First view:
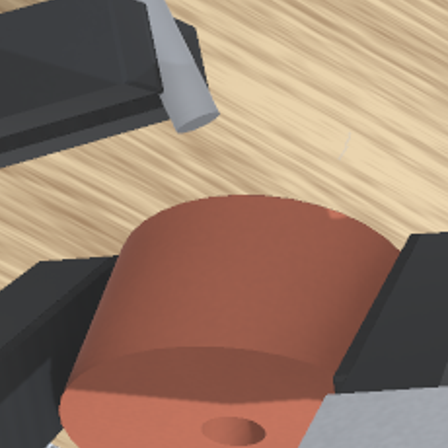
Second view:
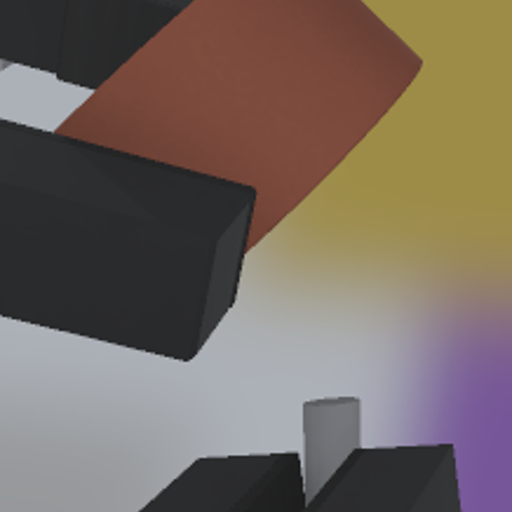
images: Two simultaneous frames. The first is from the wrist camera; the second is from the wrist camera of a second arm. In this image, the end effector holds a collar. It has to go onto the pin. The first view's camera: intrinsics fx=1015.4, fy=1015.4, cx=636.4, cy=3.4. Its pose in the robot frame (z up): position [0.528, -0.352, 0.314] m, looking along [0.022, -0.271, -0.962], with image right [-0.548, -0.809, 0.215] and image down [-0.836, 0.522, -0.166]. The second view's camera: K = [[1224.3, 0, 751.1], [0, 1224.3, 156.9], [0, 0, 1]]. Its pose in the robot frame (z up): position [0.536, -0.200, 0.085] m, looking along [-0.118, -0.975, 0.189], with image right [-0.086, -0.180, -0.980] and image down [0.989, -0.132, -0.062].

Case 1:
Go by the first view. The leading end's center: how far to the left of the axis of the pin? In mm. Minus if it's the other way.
0.3
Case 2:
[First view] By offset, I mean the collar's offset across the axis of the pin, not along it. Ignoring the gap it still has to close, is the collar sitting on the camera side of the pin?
Yes
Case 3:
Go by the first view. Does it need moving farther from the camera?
Yes.
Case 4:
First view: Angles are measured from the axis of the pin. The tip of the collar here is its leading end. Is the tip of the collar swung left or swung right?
It's swung right.
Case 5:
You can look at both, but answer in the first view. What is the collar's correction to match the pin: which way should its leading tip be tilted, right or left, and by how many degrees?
Left, 32 degrees
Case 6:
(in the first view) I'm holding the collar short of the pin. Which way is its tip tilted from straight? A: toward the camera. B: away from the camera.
B
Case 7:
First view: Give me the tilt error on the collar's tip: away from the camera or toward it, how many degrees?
Away from the camera, 34°
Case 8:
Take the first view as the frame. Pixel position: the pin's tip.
[198, 122]
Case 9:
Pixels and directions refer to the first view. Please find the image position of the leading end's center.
[273, 282]
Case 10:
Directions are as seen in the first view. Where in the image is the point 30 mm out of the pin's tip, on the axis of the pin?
[289, 311]
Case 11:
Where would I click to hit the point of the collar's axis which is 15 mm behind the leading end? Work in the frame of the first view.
[245, 386]
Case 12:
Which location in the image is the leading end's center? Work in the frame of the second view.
[301, 178]
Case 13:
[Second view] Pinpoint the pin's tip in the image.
[331, 401]
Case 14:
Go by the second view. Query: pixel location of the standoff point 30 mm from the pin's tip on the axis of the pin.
[325, 140]
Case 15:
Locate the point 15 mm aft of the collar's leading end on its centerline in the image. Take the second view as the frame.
[199, 87]
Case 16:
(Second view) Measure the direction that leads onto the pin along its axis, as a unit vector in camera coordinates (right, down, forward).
[0.04, 1.00, -0.05]
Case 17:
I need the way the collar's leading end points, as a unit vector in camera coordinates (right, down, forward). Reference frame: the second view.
[0.65, 0.69, 0.32]
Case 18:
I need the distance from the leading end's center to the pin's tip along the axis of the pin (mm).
25.7
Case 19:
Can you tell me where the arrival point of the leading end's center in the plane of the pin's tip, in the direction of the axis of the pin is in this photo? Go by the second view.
[306, 401]
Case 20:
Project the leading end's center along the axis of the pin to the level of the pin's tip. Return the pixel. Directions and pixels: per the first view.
[193, 118]
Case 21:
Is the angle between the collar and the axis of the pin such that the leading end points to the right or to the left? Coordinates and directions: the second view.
Right
